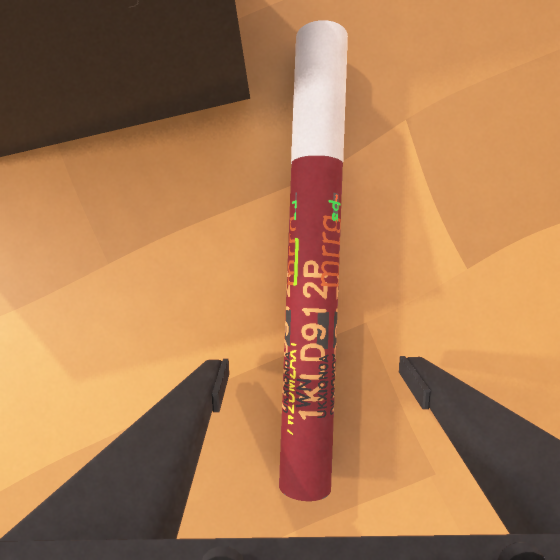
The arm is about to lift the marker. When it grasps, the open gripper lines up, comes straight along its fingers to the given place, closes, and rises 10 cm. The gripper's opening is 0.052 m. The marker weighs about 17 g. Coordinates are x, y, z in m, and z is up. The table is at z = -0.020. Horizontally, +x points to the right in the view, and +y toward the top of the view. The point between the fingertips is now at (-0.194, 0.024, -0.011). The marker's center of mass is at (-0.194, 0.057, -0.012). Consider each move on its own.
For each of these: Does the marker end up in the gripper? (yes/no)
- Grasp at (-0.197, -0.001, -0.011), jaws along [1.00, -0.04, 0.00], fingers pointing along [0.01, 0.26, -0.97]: yes
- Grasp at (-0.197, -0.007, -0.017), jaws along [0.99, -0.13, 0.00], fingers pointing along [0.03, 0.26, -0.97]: yes
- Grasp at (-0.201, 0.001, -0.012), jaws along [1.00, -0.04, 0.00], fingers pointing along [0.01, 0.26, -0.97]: yes
